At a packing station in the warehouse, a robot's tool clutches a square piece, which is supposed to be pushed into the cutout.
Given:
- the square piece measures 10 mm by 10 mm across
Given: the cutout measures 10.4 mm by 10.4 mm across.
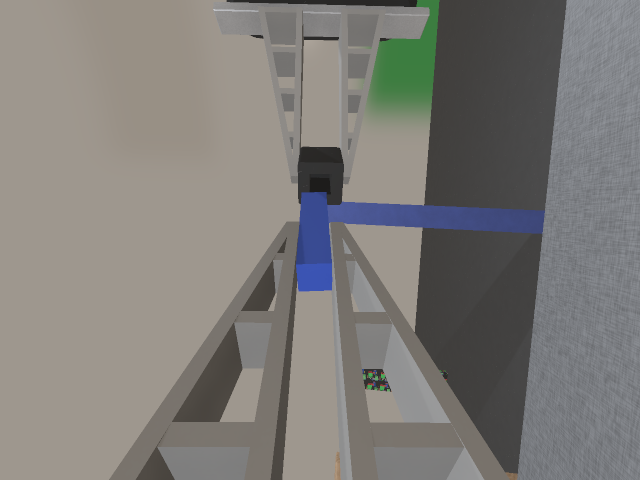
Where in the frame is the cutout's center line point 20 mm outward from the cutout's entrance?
[320, 203]
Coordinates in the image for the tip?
[314, 203]
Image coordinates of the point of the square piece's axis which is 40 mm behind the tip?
[314, 260]
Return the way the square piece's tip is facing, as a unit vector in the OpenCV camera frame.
[-0.02, -0.54, 0.84]
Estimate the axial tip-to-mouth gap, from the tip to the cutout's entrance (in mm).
21.0 mm
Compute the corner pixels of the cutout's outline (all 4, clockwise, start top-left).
[309, 173], [331, 174], [330, 194], [309, 194]
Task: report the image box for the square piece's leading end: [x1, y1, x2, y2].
[301, 191, 326, 214]
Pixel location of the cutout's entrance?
[320, 184]
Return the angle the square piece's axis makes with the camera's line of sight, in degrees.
26°
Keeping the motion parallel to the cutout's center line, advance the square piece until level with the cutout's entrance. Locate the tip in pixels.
[314, 183]
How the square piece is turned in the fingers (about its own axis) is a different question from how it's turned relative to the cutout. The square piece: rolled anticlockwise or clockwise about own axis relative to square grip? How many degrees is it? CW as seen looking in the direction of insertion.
anticlockwise, 3°
